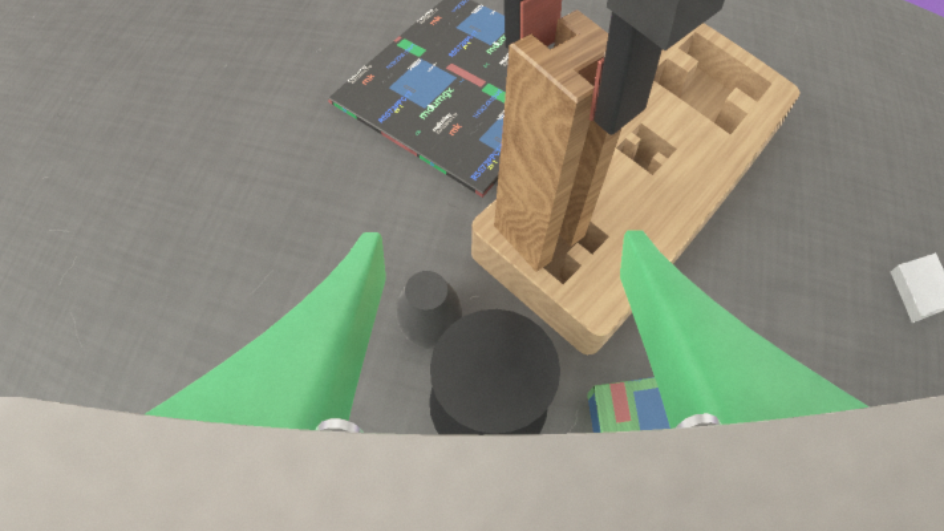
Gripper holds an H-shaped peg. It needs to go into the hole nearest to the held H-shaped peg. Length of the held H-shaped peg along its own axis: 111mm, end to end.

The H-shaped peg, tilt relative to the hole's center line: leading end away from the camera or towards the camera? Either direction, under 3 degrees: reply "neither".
neither
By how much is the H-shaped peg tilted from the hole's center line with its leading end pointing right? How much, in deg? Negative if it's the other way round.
0
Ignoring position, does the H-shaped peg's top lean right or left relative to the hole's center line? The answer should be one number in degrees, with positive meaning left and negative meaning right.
0
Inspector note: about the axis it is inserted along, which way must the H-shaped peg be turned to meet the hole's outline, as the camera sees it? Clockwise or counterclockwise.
counterclockwise
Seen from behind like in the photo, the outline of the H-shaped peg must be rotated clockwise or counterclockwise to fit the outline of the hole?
counterclockwise
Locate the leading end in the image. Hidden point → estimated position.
(539, 232)
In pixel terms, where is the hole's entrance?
(558, 237)
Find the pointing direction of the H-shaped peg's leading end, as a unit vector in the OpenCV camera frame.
[0.02, 0.49, 0.87]
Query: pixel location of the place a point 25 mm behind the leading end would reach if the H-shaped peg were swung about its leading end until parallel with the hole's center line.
(545, 202)
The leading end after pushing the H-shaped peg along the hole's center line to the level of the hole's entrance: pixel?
(539, 232)
